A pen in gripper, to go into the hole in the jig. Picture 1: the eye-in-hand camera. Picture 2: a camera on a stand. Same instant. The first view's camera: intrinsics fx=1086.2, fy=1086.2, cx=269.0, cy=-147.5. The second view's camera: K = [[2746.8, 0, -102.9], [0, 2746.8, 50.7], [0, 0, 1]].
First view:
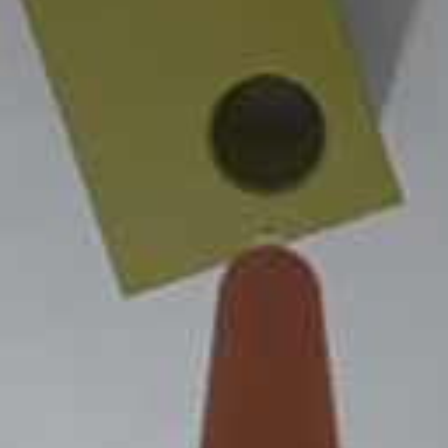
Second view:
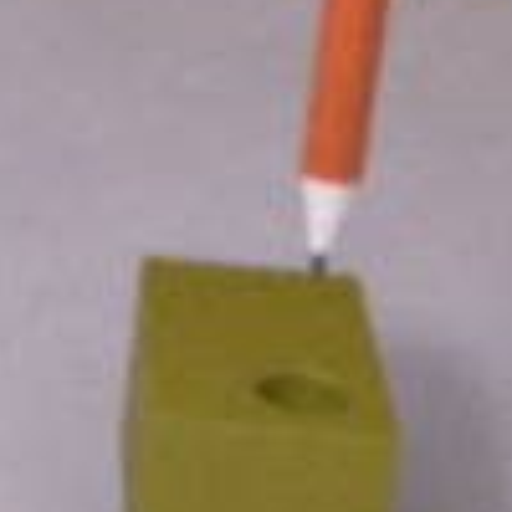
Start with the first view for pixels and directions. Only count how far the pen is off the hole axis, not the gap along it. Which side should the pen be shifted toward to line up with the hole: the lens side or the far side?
the lens side
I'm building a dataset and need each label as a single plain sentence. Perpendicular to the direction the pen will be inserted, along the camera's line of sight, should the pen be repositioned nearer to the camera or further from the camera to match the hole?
It should be repositioned nearer to the camera.
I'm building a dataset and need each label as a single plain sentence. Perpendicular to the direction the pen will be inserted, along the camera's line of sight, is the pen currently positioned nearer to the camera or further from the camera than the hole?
It is positioned further from the camera.
